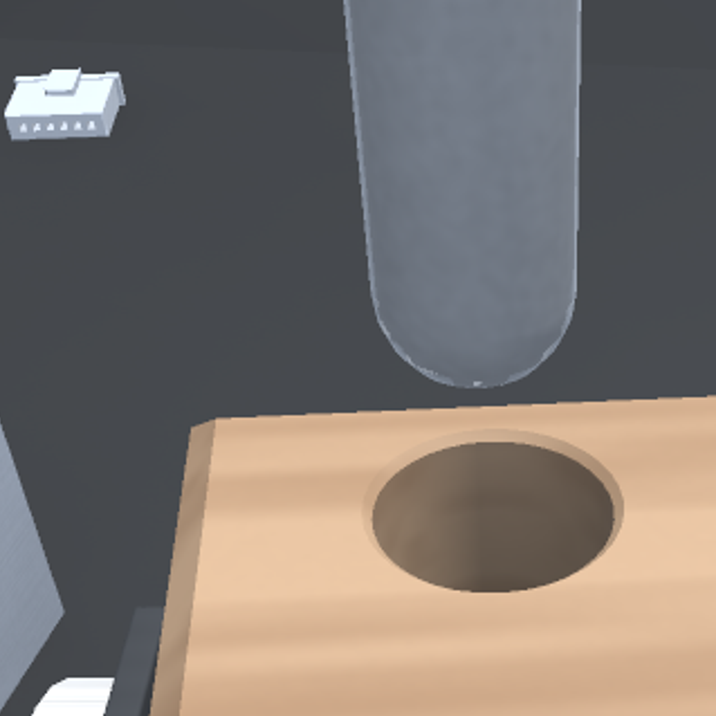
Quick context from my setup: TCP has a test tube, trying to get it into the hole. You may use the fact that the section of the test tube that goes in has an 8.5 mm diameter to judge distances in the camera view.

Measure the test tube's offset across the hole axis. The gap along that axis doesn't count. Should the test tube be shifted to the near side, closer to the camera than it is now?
No
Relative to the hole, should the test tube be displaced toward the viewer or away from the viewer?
Away from the viewer
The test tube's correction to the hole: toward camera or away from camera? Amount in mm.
Away from camera, 2.7 mm.
